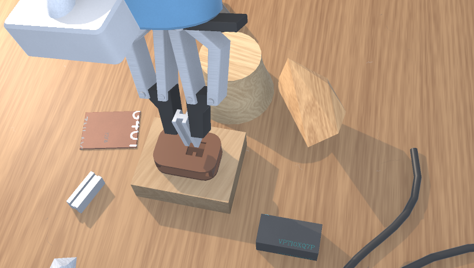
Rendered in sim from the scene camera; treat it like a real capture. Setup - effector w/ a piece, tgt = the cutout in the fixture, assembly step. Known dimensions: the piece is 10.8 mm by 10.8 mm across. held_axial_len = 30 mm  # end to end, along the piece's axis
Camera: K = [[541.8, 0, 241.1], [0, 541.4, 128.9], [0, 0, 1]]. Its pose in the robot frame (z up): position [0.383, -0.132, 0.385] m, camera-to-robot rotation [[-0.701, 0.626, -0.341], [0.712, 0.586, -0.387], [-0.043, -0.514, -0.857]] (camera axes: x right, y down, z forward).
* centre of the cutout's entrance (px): [196, 148]
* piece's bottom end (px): [194, 140]
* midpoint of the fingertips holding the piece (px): [187, 131]
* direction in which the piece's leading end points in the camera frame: [0.23, 0.58, 0.78]
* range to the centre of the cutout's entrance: 40.2 cm
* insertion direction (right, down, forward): [0.04, 0.51, 0.86]
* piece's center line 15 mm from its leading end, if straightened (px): [191, 130]
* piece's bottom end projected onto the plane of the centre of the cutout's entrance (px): [196, 148]
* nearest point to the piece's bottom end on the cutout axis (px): [194, 140]
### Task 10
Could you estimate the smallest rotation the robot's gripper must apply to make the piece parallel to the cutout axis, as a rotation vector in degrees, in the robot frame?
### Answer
[-12, -4, 0]
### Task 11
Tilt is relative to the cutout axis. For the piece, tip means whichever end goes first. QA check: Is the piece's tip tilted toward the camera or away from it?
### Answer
The tip is tilted 8.0° toward the camera.
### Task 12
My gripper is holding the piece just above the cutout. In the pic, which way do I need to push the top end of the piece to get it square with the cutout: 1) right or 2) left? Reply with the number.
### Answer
1
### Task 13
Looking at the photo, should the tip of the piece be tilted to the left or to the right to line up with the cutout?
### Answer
To the left.
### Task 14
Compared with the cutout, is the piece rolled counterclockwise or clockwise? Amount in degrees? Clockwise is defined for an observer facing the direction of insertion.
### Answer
4.2° clockwise
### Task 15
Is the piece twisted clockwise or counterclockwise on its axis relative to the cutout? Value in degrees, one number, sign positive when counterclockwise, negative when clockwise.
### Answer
-4.2
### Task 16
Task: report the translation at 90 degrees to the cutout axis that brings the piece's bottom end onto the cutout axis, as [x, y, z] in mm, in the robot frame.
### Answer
[0.1, -0.1, 0.0]
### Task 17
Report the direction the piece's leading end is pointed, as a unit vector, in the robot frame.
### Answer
[-0.07, 0.20, -0.98]
